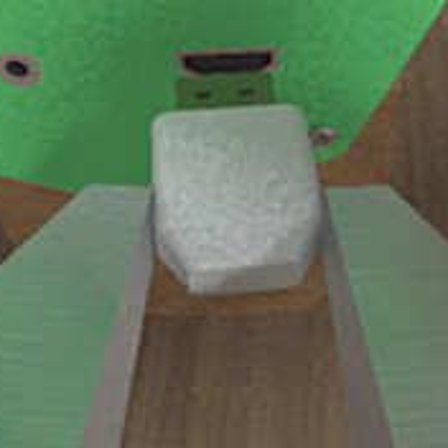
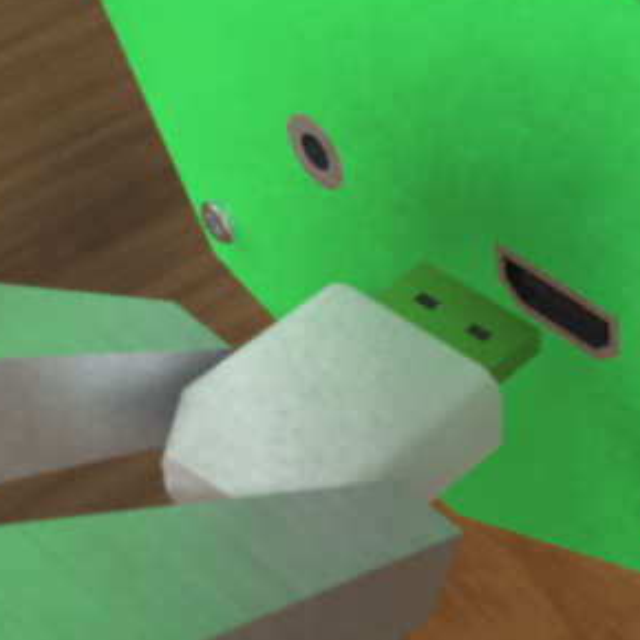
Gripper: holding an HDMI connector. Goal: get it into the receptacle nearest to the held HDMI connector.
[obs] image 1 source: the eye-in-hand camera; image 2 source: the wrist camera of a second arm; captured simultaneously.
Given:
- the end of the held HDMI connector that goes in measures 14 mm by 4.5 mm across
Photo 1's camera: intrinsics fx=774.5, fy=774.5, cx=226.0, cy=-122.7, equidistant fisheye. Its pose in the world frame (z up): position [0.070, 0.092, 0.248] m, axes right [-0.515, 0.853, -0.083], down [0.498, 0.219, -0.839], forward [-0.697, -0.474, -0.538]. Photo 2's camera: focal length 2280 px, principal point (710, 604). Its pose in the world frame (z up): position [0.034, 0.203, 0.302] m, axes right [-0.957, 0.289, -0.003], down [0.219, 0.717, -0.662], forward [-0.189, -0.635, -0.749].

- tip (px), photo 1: (222, 83)
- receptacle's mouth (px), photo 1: (227, 63)
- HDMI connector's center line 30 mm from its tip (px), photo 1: (243, 255)
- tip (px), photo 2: (483, 311)
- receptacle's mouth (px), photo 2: (557, 307)
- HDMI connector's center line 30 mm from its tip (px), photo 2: (250, 491)
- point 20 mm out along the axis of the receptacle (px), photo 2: (399, 414)
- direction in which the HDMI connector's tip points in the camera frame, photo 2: [0.60, -0.58, 0.56]
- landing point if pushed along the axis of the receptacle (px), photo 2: (552, 265)
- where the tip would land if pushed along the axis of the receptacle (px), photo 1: (223, 41)
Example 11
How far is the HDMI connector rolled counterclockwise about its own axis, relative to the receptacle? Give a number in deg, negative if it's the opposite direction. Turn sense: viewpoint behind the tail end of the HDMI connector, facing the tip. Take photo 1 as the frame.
-4
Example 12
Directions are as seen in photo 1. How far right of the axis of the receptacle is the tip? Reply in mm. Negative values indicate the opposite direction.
-0.7
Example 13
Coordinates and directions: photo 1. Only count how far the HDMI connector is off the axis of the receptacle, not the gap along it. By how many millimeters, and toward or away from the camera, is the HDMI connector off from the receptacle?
5.0 mm toward the camera.
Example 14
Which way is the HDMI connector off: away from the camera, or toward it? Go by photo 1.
toward
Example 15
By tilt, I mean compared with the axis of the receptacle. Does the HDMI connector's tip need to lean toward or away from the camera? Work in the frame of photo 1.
It needs to lean toward the camera.
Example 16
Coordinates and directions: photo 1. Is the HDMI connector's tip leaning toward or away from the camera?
It's leaning away from the camera.
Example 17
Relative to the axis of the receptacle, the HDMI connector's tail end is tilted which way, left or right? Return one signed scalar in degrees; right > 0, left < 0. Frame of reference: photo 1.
+6
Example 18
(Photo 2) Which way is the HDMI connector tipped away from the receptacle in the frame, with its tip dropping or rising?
rising
